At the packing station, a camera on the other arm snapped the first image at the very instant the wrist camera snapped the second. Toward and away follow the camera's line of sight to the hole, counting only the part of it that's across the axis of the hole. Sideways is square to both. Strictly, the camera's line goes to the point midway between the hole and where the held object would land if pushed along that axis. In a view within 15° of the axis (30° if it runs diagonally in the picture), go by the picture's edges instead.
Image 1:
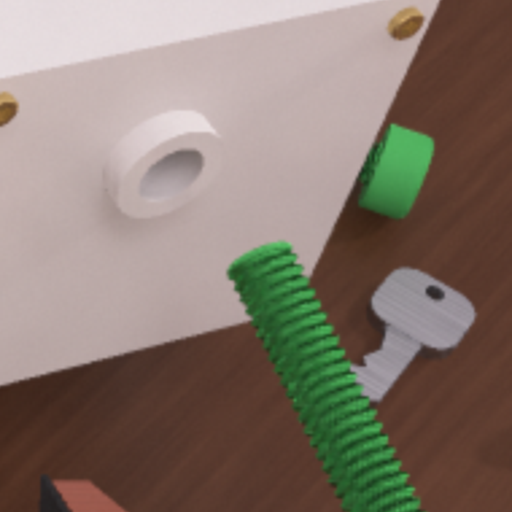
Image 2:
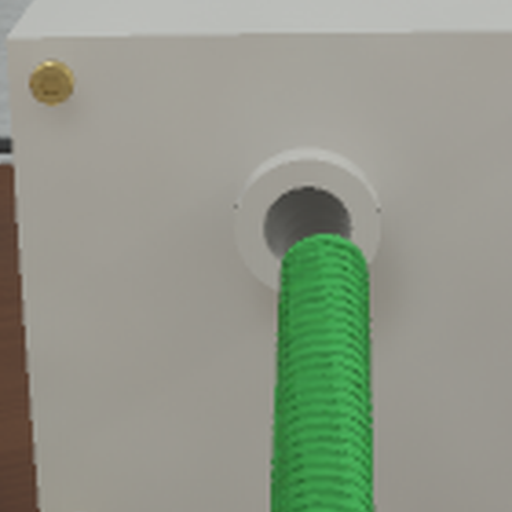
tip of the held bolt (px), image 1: (258, 257)
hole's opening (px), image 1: (171, 175)
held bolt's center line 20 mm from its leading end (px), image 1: (321, 385)
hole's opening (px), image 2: (307, 229)
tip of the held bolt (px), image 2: (324, 268)
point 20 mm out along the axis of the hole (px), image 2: (306, 288)
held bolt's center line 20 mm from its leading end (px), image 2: (323, 383)
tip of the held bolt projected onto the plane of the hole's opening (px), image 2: (324, 212)
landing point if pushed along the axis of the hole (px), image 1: (186, 163)
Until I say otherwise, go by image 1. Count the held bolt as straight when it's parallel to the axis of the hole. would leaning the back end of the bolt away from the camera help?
no
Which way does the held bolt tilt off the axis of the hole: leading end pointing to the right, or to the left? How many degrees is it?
10 degrees right
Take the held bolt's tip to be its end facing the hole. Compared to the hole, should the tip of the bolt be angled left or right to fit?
Left.
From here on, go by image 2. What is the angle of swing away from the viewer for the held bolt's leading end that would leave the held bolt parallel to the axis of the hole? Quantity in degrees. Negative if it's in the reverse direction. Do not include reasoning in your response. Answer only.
16
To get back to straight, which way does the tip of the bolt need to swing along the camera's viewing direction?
Away from the camera
